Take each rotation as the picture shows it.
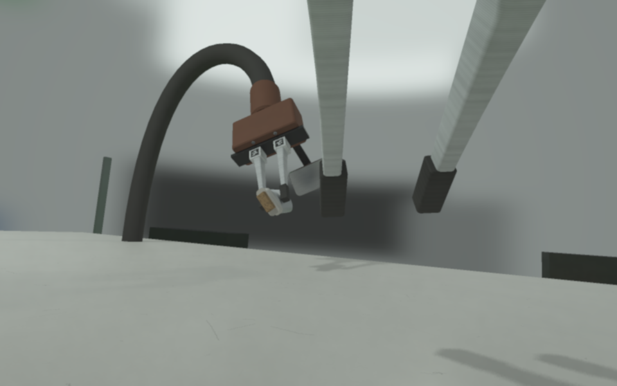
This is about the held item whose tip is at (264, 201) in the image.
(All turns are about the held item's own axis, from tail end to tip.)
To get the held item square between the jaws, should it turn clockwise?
yes
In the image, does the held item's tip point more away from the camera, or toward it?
toward
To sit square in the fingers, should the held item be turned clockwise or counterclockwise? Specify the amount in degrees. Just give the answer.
clockwise, 16.0 degrees
